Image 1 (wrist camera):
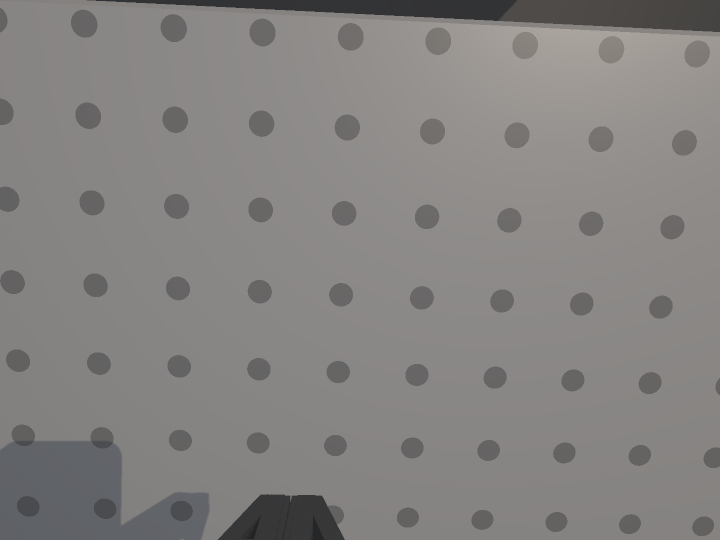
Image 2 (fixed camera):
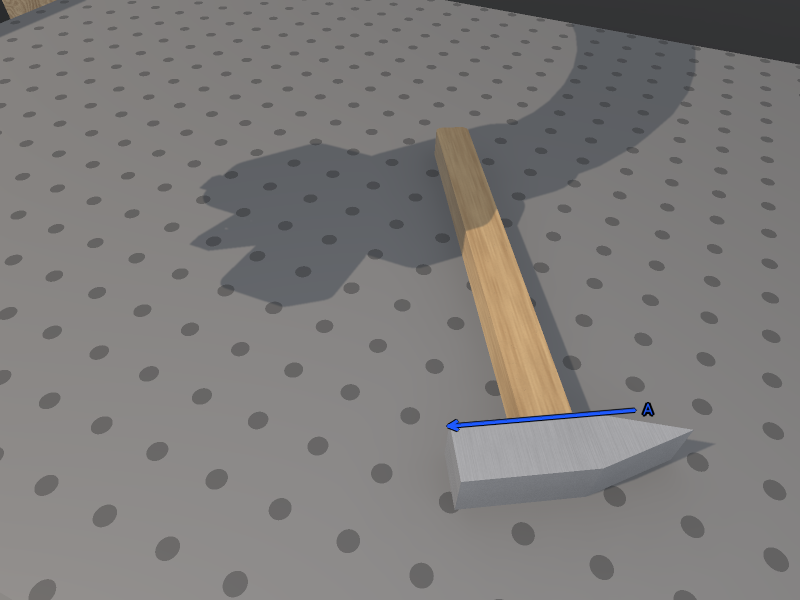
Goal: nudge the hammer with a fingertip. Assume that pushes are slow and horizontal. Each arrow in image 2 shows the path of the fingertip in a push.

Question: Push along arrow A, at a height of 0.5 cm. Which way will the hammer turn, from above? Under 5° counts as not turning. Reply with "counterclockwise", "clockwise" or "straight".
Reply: counterclockwise
